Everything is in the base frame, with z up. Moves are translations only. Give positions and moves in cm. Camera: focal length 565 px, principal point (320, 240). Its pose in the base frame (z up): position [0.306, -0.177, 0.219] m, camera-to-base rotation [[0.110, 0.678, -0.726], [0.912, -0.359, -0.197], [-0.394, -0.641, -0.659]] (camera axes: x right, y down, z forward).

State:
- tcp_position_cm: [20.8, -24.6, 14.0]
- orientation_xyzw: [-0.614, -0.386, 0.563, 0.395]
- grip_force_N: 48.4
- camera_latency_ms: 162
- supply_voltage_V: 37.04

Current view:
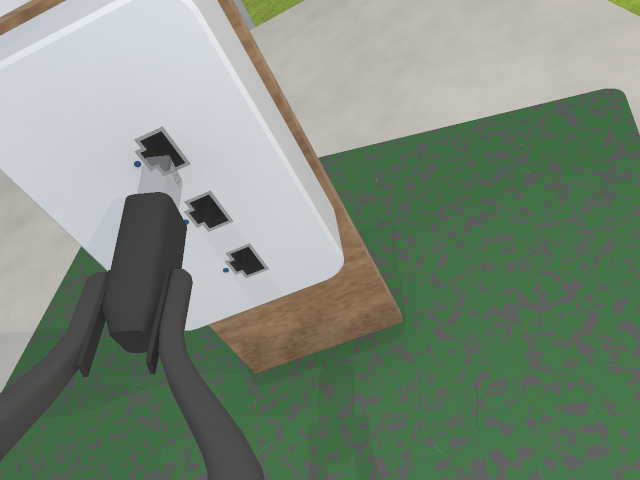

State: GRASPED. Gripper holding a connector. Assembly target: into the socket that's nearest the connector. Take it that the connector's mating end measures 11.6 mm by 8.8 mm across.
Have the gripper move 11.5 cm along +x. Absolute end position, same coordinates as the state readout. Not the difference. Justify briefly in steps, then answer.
Now at [20.8, -24.6, 14.0]
Move by [11.5, 0.0, 0.0]
x: 20.8 + 11.5 = 32.3
y: -24.6 + 0.0 = -24.6
z: 14.0 + 0.0 = 14.0
Answer: [32.3, -24.6, 14.0]
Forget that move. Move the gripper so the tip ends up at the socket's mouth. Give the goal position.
[20.2, -24.6, 14.2]
